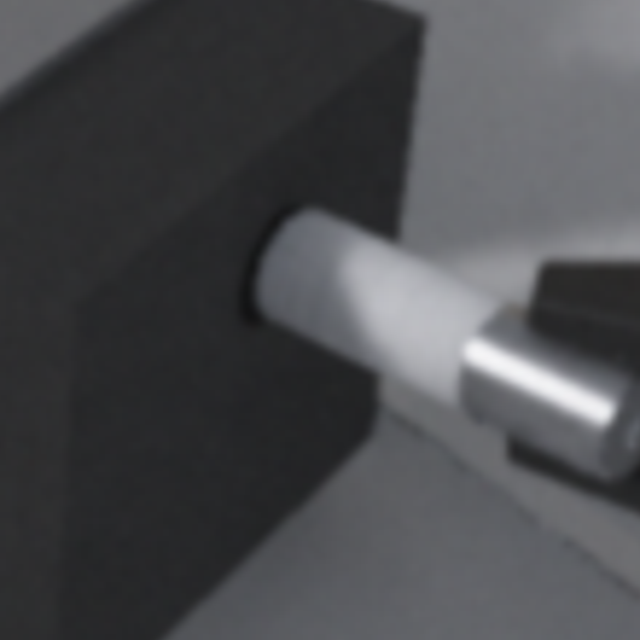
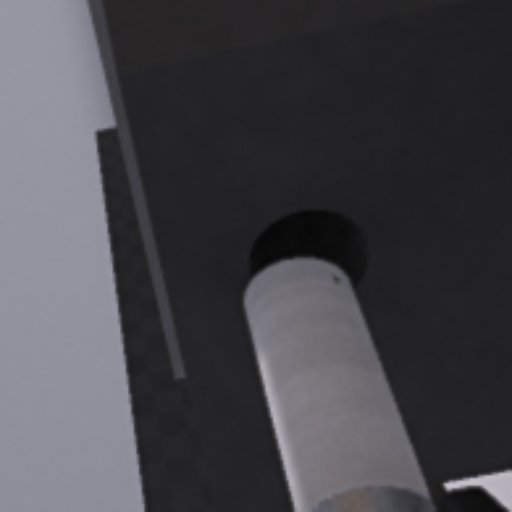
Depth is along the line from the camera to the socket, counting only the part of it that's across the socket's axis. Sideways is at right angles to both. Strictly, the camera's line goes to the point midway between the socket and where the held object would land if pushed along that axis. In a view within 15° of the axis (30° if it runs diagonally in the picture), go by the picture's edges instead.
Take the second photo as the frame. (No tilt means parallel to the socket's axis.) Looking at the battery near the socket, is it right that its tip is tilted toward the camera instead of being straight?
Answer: Yes
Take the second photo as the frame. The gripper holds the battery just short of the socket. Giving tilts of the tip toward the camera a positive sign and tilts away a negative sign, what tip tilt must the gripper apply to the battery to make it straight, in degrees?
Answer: -7°
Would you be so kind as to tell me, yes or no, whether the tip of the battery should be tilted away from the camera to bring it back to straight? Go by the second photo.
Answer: Yes
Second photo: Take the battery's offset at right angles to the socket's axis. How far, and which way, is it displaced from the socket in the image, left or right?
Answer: 3 mm left
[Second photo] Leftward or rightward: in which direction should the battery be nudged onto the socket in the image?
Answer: Rightward
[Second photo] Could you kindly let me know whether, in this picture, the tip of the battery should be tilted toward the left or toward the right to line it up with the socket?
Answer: The tip should be tilted toward the left.
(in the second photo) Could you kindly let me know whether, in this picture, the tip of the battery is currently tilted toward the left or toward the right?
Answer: The tip is tilted toward the right.
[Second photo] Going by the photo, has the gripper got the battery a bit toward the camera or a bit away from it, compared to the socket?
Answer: A bit away from the camera, 1 mm.
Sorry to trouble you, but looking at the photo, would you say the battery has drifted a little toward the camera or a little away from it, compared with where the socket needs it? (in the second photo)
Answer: away
